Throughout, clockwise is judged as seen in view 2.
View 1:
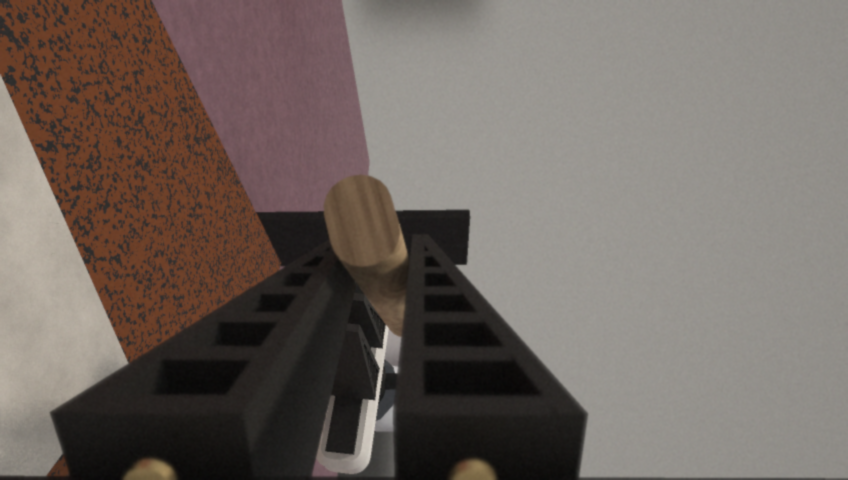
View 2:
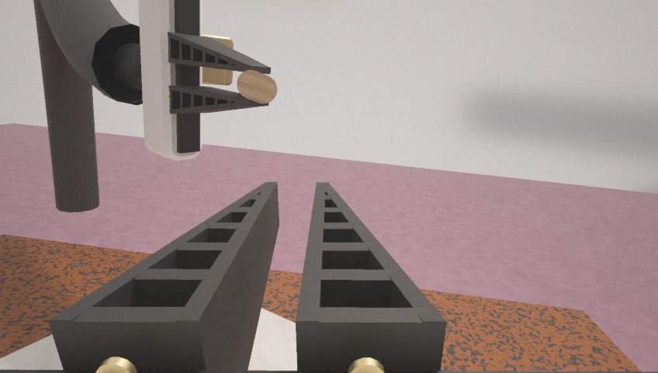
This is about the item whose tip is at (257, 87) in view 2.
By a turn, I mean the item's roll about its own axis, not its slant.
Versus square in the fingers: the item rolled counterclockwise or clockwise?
clockwise
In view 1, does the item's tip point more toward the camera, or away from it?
away
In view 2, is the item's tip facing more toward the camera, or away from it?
toward
